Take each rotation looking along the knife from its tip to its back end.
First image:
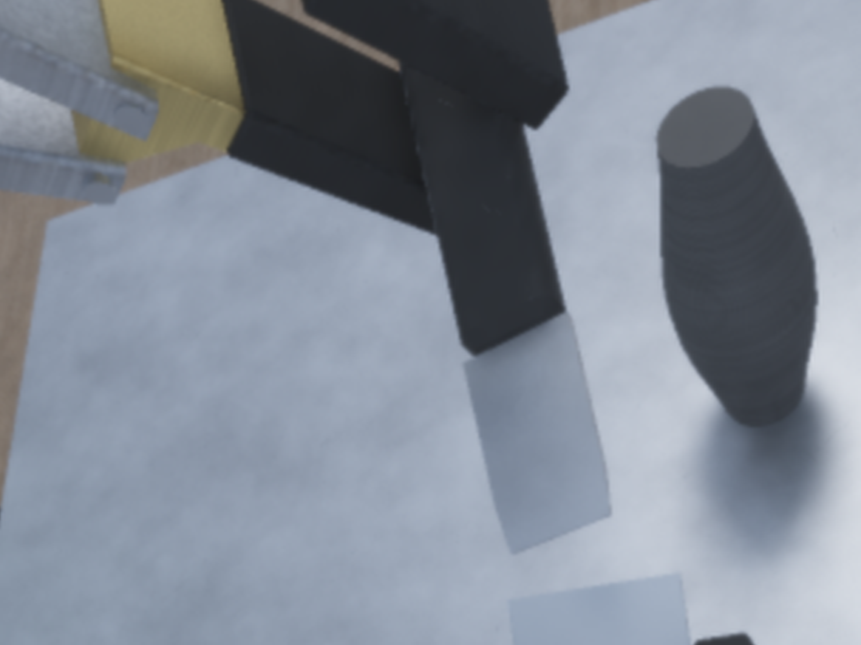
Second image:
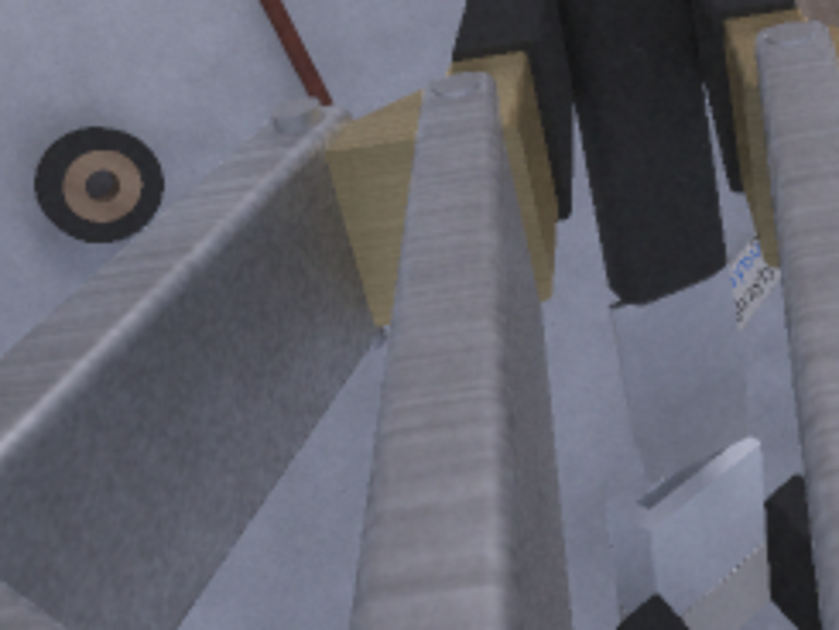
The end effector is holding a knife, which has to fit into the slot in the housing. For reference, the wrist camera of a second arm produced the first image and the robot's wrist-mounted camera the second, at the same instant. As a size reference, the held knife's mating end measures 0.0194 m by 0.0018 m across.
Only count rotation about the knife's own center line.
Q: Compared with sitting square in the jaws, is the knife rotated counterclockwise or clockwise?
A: Clockwise
